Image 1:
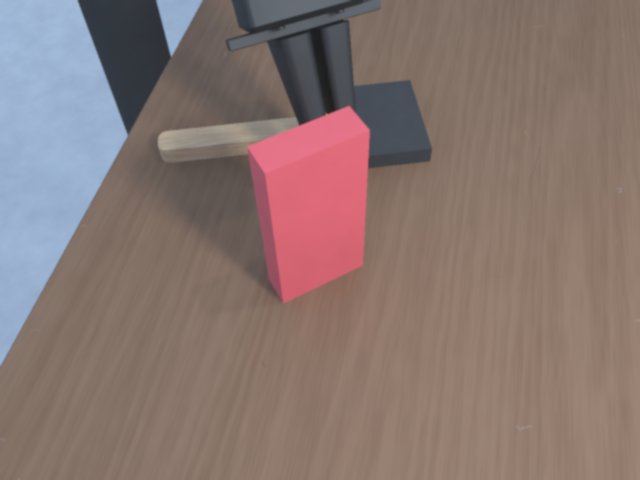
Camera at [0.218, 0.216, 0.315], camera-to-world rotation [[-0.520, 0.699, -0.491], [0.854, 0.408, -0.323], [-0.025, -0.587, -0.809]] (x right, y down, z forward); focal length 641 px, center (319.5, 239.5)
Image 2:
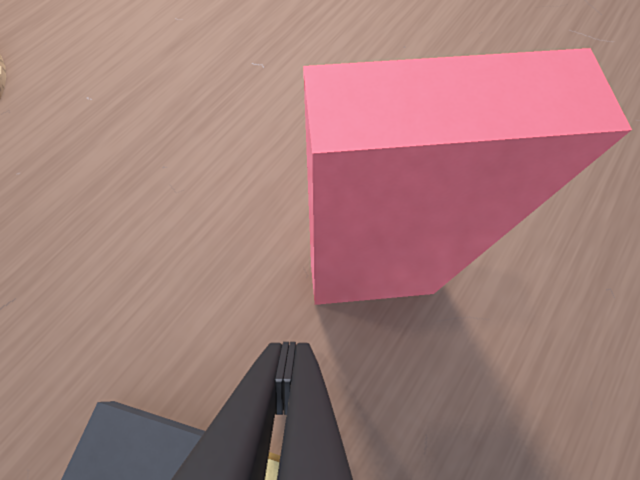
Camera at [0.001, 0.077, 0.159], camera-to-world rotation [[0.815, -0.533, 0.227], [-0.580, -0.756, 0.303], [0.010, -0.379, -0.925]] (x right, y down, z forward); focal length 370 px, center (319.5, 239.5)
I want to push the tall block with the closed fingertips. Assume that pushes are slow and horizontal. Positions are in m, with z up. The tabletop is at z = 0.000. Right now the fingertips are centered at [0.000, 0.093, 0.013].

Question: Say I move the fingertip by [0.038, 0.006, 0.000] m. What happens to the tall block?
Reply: It slides, and turns clockwise by about 15° (seen from above).

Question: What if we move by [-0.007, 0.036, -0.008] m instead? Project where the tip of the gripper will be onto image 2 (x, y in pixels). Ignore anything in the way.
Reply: [228, 294]

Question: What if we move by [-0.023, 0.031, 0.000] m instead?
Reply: [196, 322]

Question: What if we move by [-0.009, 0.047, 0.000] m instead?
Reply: [207, 272]
